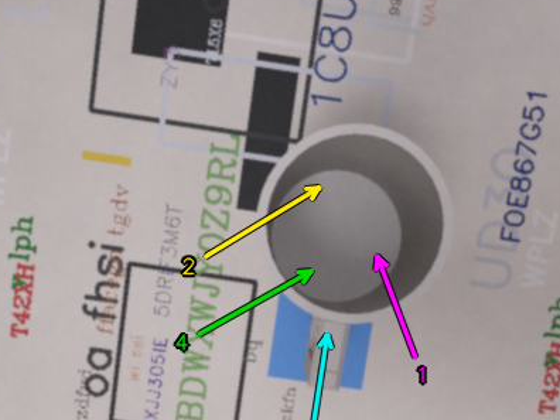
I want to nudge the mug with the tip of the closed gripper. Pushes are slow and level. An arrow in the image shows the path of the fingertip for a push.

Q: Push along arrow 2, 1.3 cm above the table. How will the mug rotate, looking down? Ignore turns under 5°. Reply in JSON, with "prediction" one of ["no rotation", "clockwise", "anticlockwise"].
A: {"prediction": "clockwise"}

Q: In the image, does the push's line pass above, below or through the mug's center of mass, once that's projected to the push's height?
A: Above it

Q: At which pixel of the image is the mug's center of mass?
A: (340, 247)

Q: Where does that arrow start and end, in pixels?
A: From (205, 256) to (318, 187)
